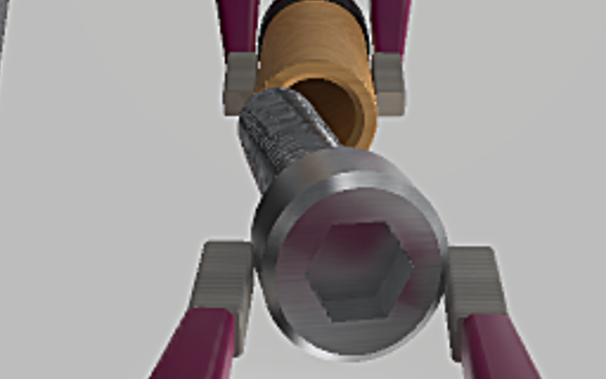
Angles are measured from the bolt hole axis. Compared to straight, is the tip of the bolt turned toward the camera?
No
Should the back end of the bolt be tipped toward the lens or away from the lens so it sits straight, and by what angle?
Away from the lens, 8.6°
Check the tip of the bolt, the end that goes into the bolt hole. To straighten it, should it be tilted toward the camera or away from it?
Toward the camera
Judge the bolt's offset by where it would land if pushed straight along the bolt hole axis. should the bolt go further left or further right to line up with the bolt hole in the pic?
further right
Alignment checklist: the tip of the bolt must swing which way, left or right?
right
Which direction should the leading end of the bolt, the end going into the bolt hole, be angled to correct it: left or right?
right
